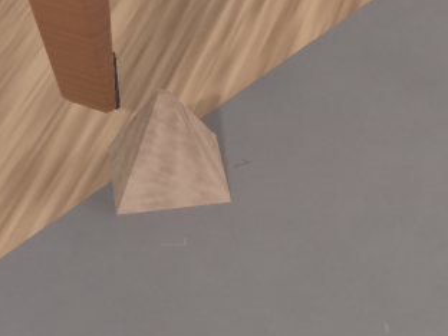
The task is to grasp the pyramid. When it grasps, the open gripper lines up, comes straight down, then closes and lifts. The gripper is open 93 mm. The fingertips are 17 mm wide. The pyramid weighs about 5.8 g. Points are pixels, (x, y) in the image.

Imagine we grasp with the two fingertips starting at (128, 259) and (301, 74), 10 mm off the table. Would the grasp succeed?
No.
